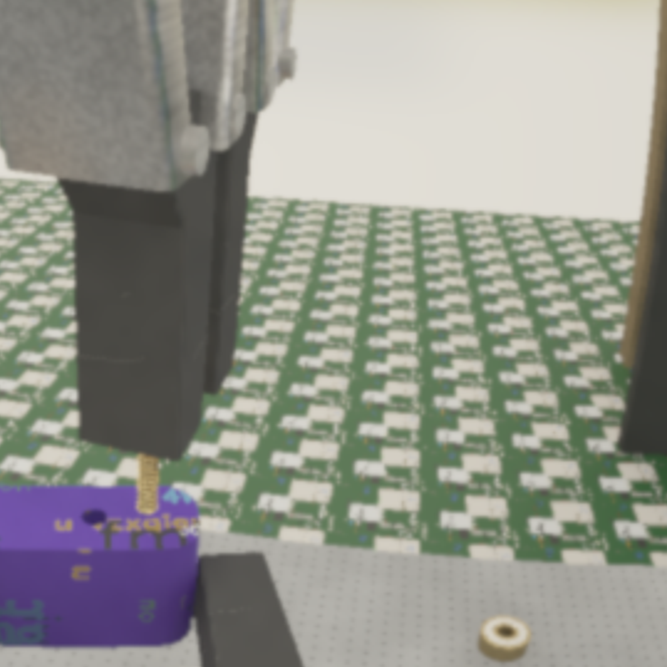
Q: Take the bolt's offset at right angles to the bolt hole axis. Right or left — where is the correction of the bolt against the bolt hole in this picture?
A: Left
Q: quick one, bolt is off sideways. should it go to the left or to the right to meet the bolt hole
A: to the left
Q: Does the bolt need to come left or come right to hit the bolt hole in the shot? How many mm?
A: Left, 8 mm
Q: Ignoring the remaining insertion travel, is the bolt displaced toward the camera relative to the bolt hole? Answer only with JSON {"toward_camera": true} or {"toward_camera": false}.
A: {"toward_camera": true}
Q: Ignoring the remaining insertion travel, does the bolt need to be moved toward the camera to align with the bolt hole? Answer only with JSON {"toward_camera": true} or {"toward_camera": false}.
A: {"toward_camera": false}
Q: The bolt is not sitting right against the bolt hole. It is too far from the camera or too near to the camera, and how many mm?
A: Too near to the camera, by 2 mm.
